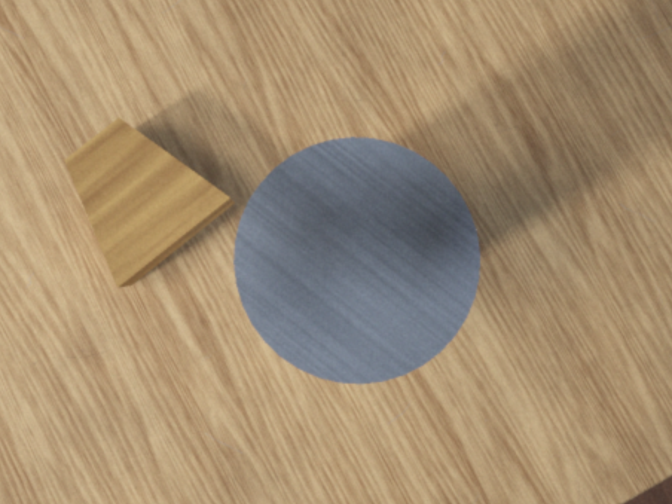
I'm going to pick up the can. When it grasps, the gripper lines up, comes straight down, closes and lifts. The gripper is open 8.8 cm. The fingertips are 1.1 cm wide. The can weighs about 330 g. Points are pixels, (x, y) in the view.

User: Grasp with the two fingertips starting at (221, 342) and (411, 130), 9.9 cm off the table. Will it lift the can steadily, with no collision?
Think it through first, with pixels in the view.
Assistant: Way in: clear.
The fingers overlap it by 2.3 cm from their tips.
Width at the pads: 6.3 cm
Once gripped, the pads press on it about 10° from head-on.
Weight: about 330 g
Center of mass: (337, 259), 1.2 cm horizontally from the middle of where it's gripped
The pads can hold that.
Answer: Yes.
